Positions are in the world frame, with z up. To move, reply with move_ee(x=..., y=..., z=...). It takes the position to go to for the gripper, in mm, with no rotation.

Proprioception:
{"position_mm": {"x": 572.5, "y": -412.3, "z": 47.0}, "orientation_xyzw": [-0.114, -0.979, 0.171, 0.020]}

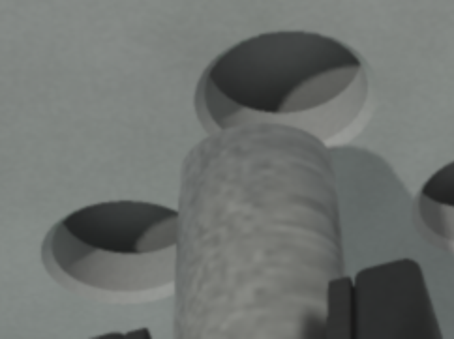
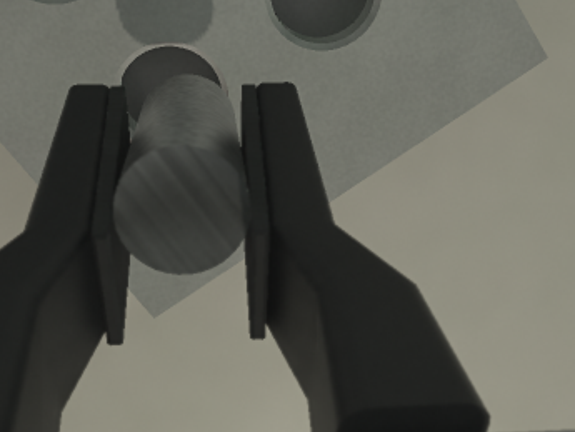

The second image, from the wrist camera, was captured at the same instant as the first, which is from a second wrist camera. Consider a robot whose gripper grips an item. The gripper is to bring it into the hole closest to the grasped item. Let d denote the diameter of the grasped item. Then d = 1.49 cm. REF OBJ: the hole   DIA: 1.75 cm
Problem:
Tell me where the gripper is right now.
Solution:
{"x": 572.5, "y": -412.3, "z": 47.0}
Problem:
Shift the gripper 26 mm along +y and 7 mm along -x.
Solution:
move_ee(x=565.5, y=-386.3, z=47.0)
